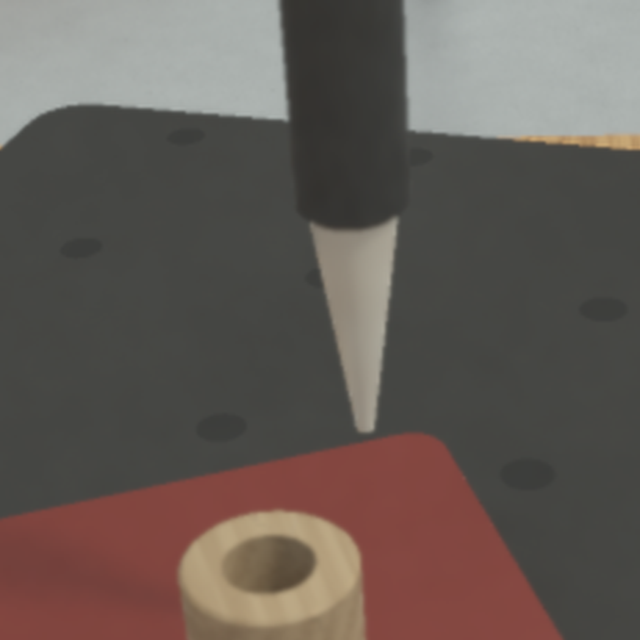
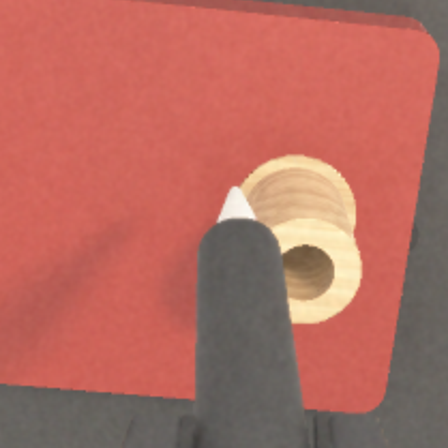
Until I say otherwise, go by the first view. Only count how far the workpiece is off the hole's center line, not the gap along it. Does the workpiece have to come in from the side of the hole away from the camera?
Yes
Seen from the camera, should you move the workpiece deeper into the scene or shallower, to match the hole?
Shallower
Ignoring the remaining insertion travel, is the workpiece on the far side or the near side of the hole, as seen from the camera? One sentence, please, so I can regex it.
It is on the far side.
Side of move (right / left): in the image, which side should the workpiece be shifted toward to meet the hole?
Left
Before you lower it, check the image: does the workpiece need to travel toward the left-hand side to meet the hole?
Yes
